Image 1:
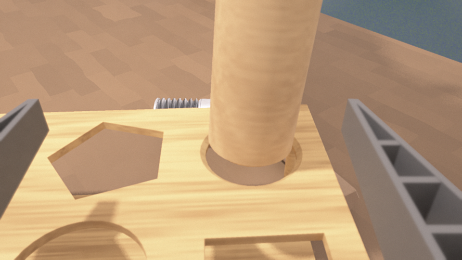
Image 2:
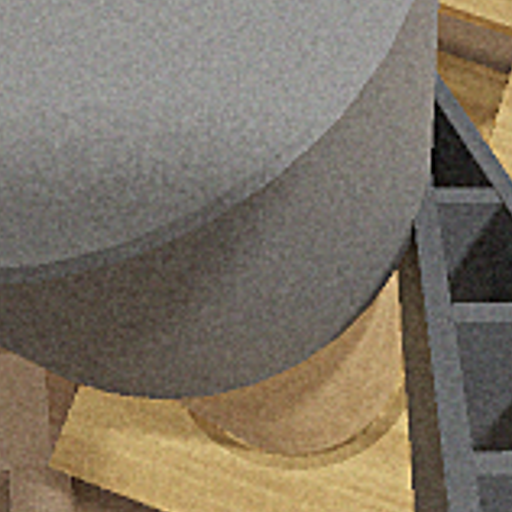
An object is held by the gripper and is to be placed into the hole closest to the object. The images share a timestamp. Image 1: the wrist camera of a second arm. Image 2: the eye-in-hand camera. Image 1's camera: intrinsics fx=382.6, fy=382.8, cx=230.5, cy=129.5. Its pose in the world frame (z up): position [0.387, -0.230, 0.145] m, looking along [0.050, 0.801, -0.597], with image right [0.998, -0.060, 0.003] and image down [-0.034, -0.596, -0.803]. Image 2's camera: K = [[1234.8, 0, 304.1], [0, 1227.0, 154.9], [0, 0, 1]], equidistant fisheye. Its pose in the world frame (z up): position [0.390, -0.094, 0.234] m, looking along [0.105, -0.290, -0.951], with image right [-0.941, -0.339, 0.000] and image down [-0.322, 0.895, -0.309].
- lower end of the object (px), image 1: [249, 143]
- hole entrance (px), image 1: [251, 150]
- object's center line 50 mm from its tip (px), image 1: [267, 8]
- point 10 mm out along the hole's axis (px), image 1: [252, 128]
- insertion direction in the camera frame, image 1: [0.00, 0.80, 0.60]
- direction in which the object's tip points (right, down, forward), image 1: [-0.08, 0.82, 0.57]
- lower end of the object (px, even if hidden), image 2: [295, 349]
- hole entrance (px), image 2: [295, 342]
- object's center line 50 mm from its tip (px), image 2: [253, 278]
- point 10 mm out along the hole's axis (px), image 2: [295, 331]
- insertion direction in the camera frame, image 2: [0.00, 0.31, 0.95]
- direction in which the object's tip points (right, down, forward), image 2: [0.08, 0.30, 0.95]
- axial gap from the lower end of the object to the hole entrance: 2.1 mm
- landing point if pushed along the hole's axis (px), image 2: [295, 351]
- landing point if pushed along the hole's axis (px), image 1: [249, 148]
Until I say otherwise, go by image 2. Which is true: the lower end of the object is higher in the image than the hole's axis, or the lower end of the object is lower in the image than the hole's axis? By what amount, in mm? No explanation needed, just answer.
lower, 1.3 mm
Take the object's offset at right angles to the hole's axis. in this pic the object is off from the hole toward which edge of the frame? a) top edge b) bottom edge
b
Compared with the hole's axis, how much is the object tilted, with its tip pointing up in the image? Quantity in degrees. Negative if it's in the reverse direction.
0
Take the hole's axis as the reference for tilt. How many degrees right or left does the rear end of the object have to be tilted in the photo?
5° right.
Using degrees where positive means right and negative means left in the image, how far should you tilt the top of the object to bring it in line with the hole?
5°
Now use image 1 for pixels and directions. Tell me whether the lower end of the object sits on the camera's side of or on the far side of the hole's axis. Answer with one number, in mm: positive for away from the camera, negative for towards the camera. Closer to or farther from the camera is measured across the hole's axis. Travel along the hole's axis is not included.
+1.2
